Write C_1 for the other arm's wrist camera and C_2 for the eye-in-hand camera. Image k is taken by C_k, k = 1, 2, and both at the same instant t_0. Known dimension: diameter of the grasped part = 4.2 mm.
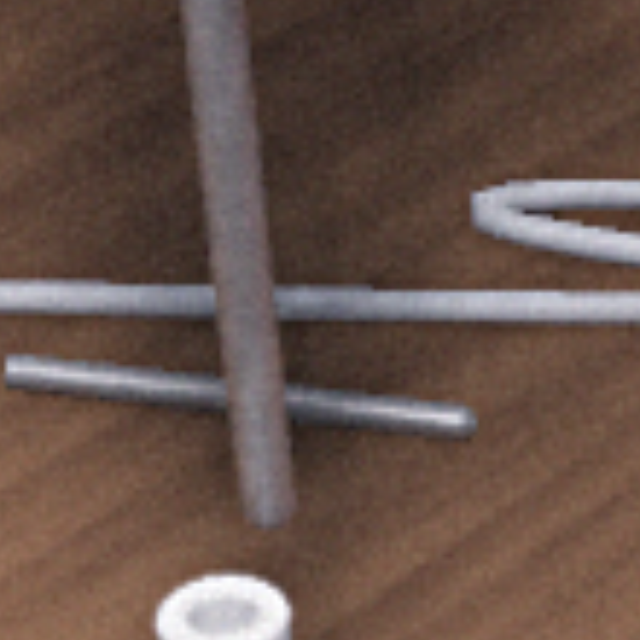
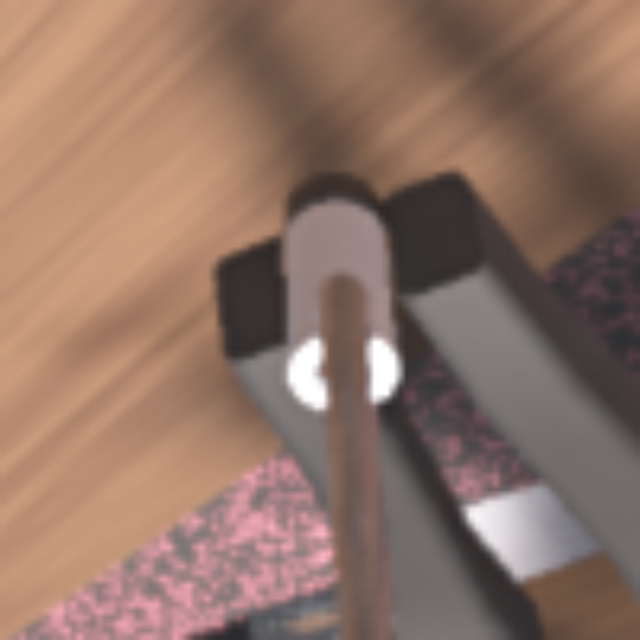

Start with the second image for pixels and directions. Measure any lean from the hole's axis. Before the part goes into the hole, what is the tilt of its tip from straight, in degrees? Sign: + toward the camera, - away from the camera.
+5°
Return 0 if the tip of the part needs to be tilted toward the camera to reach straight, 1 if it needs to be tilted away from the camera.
1
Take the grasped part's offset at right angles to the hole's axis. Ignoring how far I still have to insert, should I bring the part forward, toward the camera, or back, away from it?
I should bring it back.
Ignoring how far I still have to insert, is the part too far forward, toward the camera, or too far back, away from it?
It's too far forward.
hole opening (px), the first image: (222, 610)
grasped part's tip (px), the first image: (271, 526)
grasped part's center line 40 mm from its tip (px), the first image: (216, 32)
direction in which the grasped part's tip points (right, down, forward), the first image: [0.04, 0.84, 0.54]
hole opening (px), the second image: (343, 374)
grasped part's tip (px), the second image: (340, 279)
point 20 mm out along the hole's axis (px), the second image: (356, 546)
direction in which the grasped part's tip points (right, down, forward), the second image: [-0.15, -0.71, 0.69]
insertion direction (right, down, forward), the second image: [-0.16, -0.65, 0.74]
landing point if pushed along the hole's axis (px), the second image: (340, 278)
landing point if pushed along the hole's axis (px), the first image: (272, 528)
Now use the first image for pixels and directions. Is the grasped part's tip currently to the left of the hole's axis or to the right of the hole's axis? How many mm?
right, 4 mm
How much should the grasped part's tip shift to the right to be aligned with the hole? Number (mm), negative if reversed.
-4
